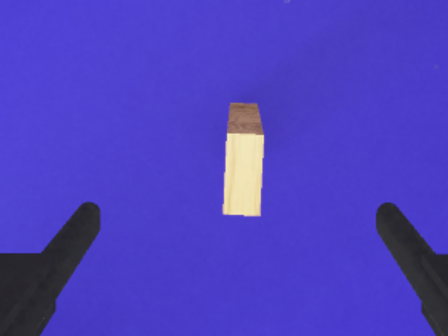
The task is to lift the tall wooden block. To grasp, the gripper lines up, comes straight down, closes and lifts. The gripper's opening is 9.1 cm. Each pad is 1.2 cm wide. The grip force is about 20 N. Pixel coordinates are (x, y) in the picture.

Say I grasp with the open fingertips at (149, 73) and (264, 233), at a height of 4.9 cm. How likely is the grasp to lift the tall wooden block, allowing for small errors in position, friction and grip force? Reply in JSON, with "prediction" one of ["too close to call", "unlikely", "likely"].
{"prediction": "unlikely"}
